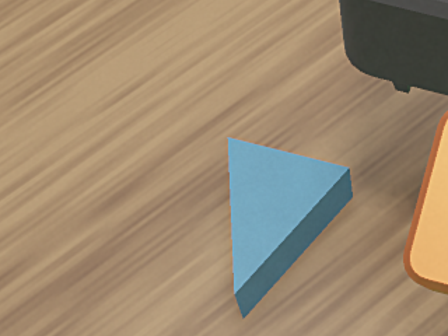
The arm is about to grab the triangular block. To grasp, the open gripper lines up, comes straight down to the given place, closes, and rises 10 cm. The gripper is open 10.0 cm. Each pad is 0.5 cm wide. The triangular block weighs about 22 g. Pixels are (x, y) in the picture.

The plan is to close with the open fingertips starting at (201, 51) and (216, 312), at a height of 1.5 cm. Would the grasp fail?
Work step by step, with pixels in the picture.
Way in: clear.
Between the pads: nothing. They close 0.4 cm to the side of it.
Answer: Yes
